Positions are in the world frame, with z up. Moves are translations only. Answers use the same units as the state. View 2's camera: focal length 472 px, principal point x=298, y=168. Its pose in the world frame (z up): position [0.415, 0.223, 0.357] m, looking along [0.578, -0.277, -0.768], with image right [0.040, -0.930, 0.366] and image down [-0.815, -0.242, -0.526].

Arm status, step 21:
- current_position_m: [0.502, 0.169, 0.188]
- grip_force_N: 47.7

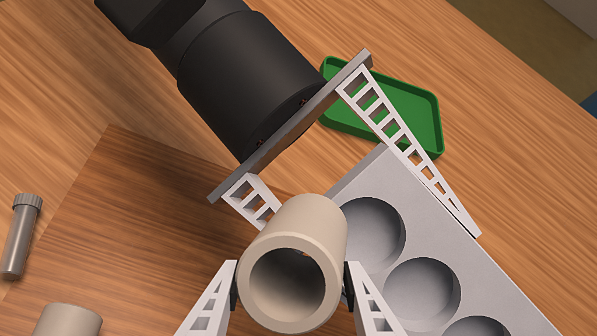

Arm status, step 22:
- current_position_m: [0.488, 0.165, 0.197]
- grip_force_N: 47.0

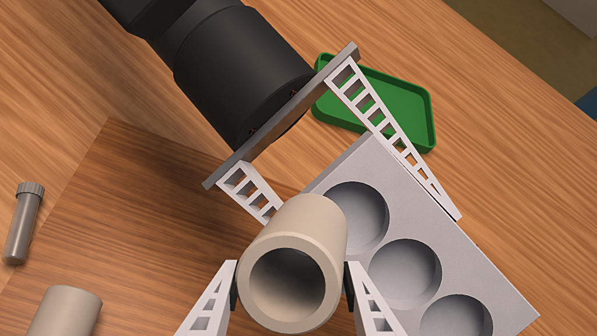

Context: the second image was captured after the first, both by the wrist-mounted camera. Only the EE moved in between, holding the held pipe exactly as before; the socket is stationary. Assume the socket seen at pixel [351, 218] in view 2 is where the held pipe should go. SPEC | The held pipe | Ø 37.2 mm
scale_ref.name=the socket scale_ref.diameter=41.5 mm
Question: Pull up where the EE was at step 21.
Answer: [0.502, 0.169, 0.188]
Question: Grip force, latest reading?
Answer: 47.0 N
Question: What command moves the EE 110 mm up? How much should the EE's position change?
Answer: [0.000, 0.000, 0.110]
